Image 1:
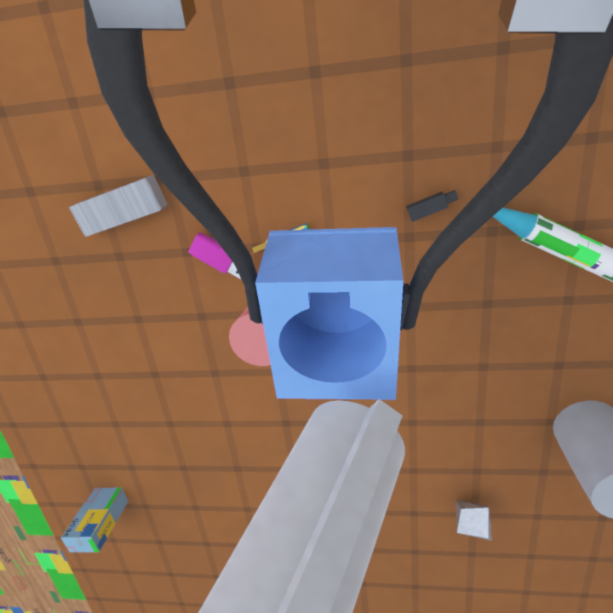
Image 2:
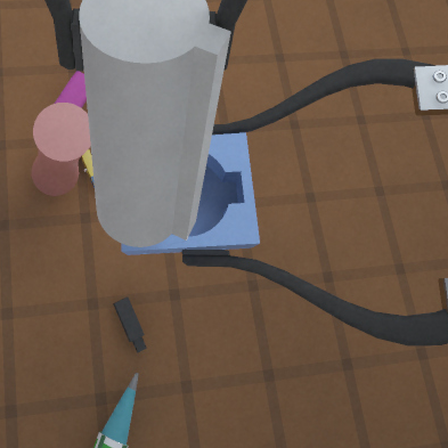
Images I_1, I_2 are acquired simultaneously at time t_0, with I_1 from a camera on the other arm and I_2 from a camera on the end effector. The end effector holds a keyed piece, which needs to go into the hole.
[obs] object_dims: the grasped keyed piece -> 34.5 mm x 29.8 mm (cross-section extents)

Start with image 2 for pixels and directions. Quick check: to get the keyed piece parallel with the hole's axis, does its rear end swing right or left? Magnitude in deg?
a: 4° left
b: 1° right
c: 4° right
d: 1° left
a

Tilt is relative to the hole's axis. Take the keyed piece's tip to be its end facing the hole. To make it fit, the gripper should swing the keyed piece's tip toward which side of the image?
Right

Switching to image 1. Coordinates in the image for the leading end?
[356, 438]

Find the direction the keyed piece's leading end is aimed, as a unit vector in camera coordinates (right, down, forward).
[0.41, -0.53, 0.74]

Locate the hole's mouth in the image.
[332, 346]

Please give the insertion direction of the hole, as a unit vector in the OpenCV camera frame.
[0.08, -0.64, 0.77]

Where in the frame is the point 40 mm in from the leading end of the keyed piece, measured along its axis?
[299, 563]

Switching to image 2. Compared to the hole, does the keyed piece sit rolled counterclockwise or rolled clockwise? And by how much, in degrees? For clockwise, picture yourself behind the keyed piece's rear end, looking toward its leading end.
Clockwise, 30°

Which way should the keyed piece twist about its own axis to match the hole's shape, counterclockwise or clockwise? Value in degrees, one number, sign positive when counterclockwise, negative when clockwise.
30

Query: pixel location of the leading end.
[139, 205]

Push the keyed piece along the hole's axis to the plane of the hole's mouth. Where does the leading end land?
[142, 212]

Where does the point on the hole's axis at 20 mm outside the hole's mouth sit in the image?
[185, 182]

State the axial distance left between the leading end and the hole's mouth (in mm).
22 mm

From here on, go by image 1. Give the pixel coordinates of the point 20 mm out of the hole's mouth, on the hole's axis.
[329, 396]

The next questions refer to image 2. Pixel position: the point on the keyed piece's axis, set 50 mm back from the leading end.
[141, 125]

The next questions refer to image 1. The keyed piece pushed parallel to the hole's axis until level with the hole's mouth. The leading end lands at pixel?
[356, 382]

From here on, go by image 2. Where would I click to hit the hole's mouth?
[185, 190]

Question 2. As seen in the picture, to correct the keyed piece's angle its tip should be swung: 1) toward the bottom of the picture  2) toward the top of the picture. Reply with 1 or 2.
2

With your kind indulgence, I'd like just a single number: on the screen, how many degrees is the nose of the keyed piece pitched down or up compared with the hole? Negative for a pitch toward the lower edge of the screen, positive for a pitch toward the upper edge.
-20°

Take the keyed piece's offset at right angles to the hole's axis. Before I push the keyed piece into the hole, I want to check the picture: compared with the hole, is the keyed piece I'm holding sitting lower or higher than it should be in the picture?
lower

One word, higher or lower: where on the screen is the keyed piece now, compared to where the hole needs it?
lower
